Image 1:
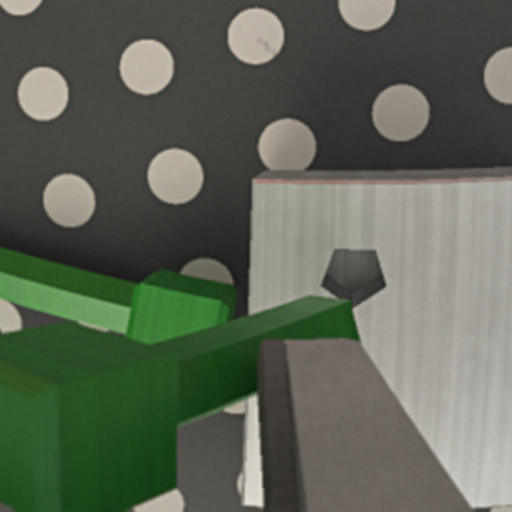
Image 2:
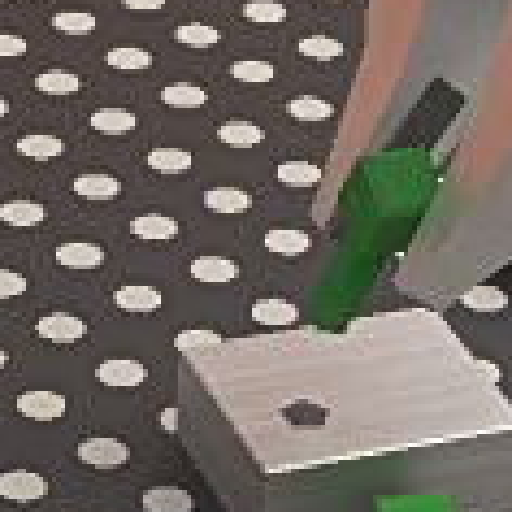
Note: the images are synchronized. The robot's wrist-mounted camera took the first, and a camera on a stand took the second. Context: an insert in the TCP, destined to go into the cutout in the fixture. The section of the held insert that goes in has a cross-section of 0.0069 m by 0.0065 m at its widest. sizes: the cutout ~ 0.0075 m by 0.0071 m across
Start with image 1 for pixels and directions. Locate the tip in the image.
(329, 327)
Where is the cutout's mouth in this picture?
(354, 276)
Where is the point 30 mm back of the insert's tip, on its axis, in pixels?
(82, 414)
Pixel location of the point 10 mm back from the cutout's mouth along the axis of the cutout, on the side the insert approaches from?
(353, 295)
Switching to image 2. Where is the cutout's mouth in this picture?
(305, 414)
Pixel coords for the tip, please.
(329, 315)
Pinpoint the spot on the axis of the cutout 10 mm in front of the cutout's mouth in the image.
(310, 356)
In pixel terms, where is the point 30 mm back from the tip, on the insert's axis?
(390, 207)
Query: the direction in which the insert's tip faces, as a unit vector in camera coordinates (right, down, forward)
[-0.25, 0.36, 0.90]
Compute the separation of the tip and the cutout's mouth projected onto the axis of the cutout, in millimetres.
18 mm
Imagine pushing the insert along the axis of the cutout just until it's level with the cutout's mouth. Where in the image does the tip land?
(319, 420)
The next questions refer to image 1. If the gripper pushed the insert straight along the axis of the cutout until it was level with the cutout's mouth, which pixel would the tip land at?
(334, 287)
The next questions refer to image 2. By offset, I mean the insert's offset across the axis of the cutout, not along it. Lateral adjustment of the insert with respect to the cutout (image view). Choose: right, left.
Left
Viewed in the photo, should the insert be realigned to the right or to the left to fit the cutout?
Left
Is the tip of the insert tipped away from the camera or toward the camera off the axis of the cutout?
Away
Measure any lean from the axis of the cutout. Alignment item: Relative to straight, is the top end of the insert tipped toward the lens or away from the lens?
The top end is tipped 26° toward the lens.
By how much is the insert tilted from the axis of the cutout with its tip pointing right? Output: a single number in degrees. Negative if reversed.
-13
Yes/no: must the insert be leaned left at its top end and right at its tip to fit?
yes
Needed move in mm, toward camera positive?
-1 mm
